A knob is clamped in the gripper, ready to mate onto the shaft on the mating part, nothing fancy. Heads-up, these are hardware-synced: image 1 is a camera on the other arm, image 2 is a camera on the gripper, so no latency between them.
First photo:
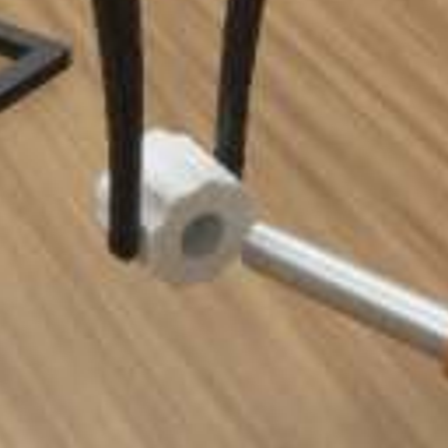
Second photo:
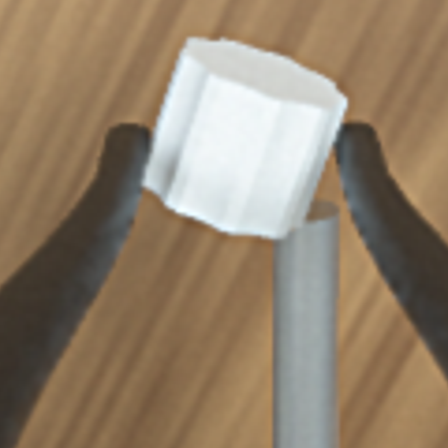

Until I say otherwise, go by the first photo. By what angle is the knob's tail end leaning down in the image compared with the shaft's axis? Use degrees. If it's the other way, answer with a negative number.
-12
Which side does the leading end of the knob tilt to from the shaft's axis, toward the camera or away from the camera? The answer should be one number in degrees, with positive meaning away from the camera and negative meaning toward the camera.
-15
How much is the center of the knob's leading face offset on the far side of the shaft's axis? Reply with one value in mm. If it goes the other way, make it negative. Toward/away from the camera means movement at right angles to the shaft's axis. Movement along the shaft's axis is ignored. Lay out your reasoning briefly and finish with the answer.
The first photo: leading end at (202, 236), shaft at (256, 244)
The second photo: leading end at (220, 198), shaft at (306, 209)
Let g be the gap along the axis, d the offset away from the first photo's camera, and s the offset downward in the first photo
s ≈ 2.6 mm
In the first photo it looks 8.4 mm out along the axis: 0.89 g - 0.46 d = 8.4
In the second photo it looks -10.5 mm across the axis (right is positive): 0.76 d - 0.65 s = -10.5
Solving: g = 3.4 mm, d = -11.6 mm
Answer: -11.6
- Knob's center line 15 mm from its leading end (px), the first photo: (153, 191)
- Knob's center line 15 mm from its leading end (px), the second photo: (259, 86)
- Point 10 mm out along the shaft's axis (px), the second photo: (306, 133)
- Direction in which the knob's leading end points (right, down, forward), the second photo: [-0.32, 0.92, 0.24]
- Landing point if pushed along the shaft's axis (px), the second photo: (220, 225)
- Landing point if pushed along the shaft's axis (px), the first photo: (219, 244)
